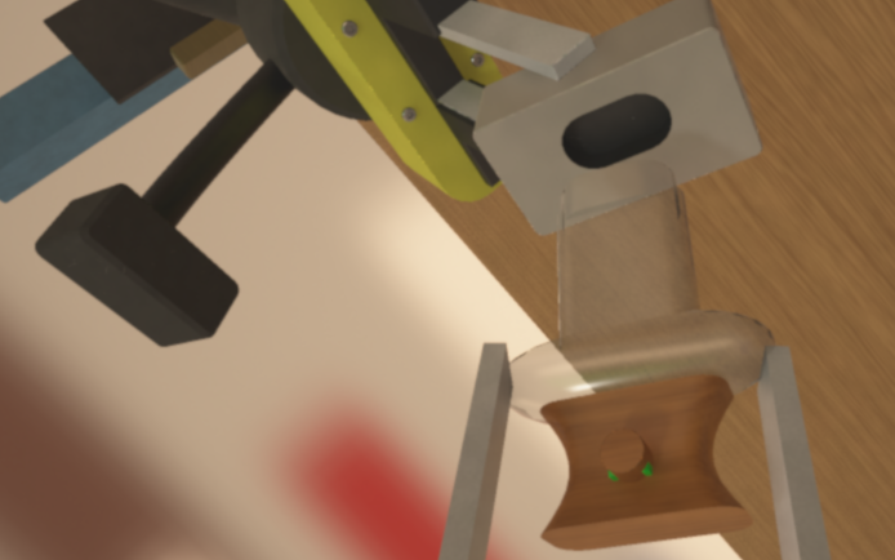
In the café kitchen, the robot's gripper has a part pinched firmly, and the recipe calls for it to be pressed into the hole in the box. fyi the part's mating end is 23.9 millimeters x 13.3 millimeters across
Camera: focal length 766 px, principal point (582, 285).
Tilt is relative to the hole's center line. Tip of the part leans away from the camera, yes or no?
No
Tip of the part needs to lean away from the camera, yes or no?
Yes
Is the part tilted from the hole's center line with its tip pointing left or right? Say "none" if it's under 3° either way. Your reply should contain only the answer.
none
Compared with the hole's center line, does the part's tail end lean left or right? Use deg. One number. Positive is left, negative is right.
-2
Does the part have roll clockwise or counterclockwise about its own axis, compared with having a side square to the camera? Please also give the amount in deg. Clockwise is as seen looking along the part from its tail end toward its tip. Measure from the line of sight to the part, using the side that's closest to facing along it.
14° counterclockwise
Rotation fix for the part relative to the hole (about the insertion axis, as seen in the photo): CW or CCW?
CCW
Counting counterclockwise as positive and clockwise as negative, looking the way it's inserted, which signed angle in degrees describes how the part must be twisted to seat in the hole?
6°
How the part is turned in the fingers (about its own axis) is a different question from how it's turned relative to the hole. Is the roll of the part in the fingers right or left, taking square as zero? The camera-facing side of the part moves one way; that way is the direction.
Left
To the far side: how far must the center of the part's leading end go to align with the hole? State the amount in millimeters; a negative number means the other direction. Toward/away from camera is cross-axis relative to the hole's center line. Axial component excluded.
-3.6
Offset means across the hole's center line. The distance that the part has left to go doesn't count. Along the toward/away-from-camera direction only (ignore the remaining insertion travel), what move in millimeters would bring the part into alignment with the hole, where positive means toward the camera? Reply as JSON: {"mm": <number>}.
{"mm": 3.6}
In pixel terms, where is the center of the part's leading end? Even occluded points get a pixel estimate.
(618, 186)
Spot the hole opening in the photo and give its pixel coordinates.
(616, 132)
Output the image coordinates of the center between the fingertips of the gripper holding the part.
(634, 366)
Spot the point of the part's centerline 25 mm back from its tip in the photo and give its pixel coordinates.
(626, 288)
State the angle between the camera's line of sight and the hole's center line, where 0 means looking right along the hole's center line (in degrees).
31
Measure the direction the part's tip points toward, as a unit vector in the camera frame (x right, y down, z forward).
[-0.04, -0.84, 0.54]
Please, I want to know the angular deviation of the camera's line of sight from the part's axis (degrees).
50
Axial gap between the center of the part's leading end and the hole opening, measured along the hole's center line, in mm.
14.8 mm
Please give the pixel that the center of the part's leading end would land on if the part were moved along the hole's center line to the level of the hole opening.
(616, 147)
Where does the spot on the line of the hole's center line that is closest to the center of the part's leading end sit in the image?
(617, 171)
